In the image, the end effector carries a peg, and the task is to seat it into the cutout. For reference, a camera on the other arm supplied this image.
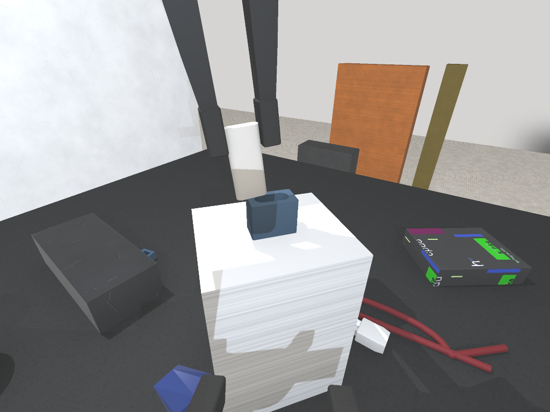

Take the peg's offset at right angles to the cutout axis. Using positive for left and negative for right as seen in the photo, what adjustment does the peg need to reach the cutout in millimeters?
-10.8 mm

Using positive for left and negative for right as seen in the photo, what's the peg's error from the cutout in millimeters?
+10.8 mm

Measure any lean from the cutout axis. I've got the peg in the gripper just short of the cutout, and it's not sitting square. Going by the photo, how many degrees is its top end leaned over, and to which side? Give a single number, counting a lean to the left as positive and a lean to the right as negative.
6°
